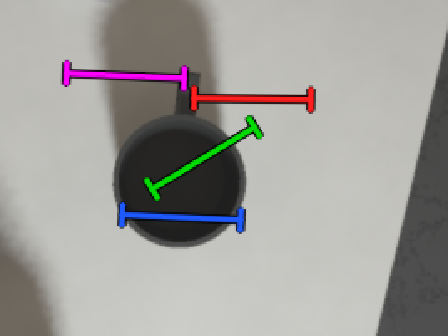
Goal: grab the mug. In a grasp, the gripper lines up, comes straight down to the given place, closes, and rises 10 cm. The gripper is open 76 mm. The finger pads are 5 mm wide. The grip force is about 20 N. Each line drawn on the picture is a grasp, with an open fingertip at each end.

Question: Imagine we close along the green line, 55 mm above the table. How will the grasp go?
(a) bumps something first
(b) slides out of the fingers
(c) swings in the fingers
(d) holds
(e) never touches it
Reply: d
